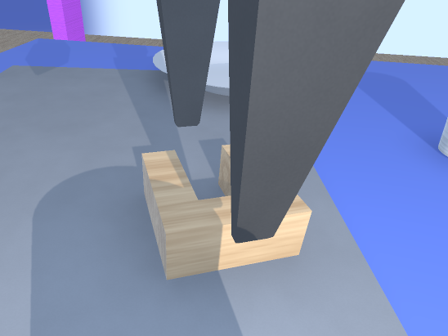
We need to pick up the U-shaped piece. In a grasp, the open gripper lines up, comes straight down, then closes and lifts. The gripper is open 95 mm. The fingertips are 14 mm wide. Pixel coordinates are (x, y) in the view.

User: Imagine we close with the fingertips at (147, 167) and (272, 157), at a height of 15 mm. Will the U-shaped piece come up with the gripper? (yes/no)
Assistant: no
